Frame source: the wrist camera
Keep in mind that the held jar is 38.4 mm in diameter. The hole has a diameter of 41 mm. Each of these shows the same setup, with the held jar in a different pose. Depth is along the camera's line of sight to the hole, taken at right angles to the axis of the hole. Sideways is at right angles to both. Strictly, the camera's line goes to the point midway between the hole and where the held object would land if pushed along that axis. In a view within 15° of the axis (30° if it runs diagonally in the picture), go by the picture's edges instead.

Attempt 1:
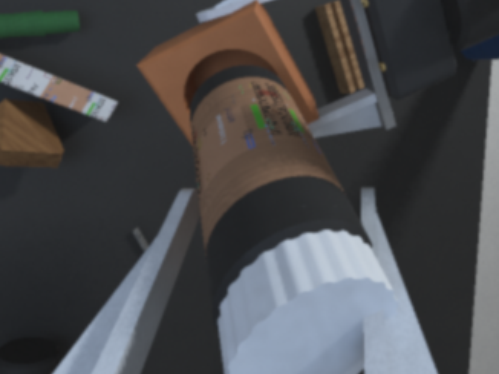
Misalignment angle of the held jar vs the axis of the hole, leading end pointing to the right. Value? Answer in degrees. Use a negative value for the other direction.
-14

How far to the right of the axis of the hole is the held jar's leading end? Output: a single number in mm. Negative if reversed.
3.4

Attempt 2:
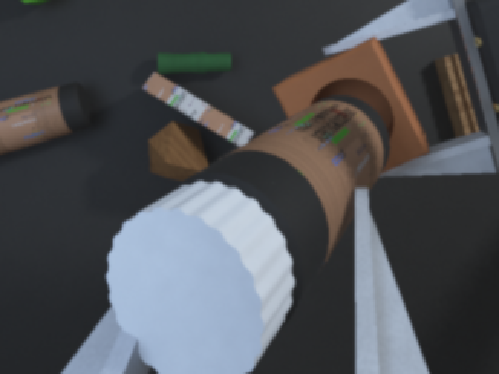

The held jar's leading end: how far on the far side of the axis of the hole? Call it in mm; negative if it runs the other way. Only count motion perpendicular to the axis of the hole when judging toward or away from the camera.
0.7

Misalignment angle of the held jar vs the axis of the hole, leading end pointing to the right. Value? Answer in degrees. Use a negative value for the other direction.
12

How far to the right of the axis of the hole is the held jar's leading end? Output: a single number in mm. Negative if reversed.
0.8

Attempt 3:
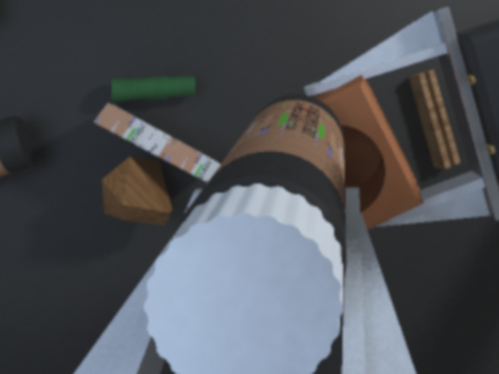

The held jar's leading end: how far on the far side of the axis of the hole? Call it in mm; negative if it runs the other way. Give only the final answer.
-10.2

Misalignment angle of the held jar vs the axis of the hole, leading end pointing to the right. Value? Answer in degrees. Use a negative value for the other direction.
-2

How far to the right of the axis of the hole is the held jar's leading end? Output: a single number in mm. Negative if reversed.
-19.6

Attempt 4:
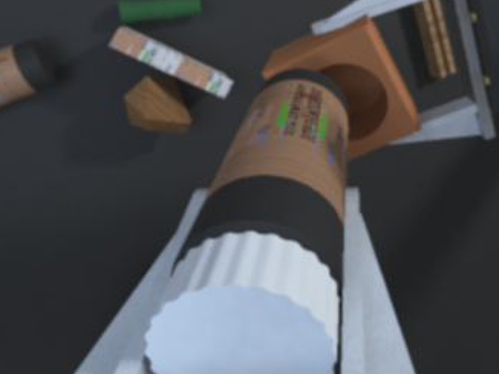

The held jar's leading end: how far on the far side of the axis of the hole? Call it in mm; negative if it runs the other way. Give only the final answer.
-5.6

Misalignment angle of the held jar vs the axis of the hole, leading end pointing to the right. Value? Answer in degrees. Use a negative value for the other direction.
0

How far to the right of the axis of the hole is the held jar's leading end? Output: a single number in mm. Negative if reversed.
-18.0

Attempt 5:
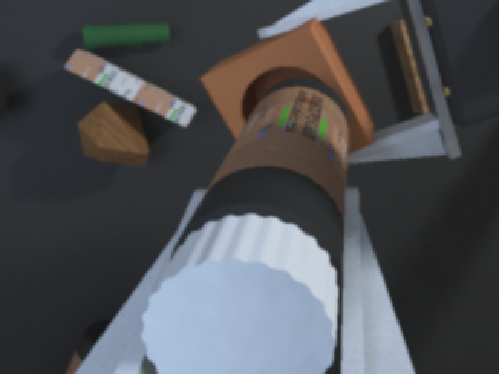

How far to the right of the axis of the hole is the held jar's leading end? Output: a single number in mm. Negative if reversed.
6.6

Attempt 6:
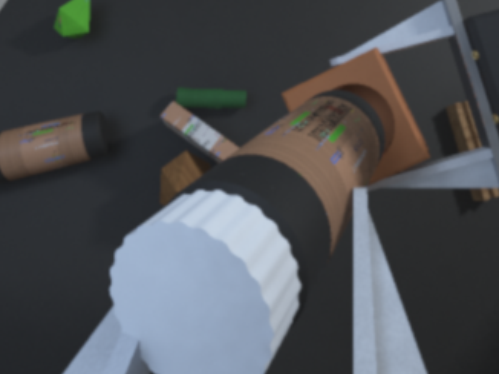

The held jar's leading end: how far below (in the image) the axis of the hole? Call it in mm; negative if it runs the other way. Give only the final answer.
0.0

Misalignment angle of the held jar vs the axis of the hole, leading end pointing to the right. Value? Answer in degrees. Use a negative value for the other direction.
8

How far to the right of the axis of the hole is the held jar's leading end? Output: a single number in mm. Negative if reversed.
-0.6

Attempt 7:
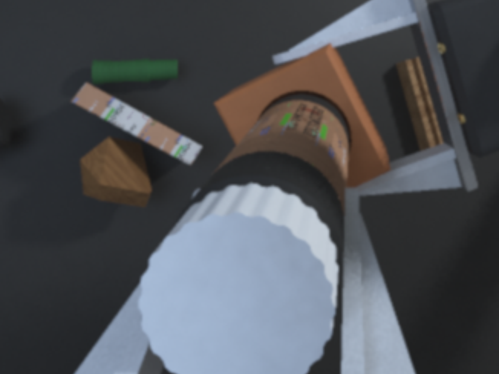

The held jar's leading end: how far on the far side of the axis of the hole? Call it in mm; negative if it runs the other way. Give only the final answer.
0.0

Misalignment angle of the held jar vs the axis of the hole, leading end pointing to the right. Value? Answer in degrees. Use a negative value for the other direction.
0

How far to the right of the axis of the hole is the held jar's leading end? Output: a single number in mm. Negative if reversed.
0.0

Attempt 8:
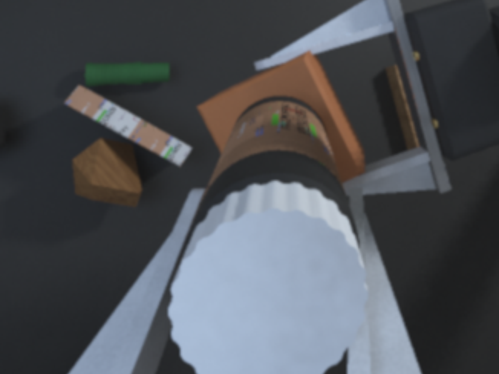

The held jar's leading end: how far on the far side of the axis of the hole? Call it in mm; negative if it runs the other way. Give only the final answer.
-3.5

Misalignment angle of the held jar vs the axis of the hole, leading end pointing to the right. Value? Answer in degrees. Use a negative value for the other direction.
-8
